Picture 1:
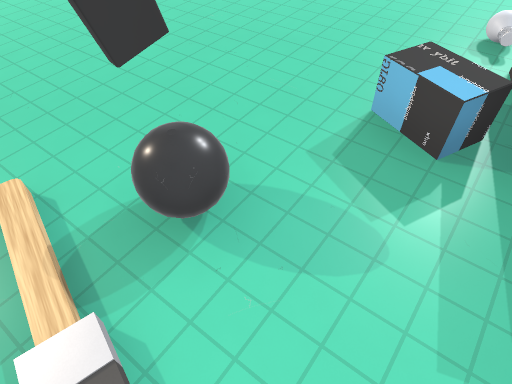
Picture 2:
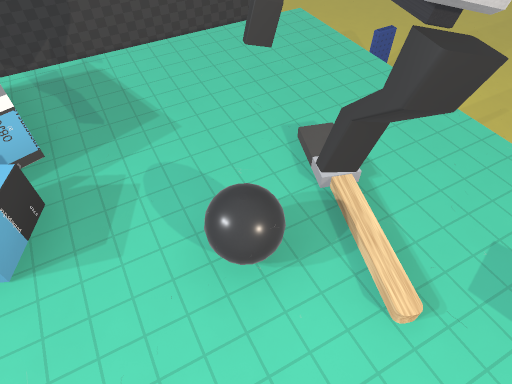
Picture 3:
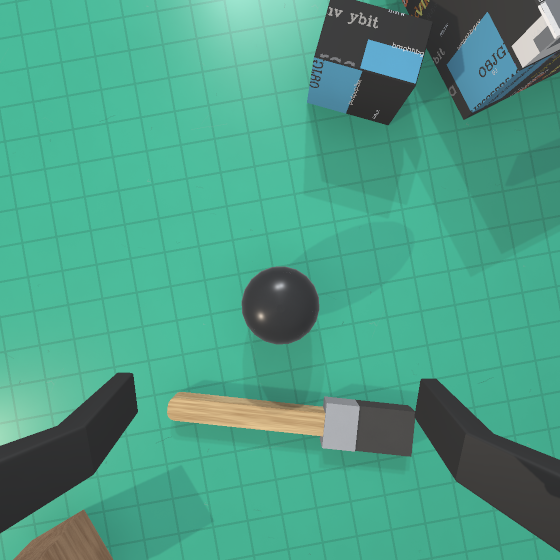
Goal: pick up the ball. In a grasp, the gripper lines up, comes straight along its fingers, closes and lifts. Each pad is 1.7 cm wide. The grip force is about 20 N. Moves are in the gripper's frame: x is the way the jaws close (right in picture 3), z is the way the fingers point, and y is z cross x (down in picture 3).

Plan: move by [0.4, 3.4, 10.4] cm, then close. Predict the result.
A finger catches its edge, and pushes it aside.

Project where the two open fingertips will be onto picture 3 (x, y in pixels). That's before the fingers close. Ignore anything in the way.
[215, 344] and [351, 347]

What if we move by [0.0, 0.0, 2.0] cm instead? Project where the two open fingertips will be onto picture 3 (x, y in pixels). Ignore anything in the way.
[158, 365] and [395, 369]

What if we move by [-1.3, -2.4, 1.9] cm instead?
[120, 313] and [371, 318]

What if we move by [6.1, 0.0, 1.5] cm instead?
[298, 373] and [544, 377]
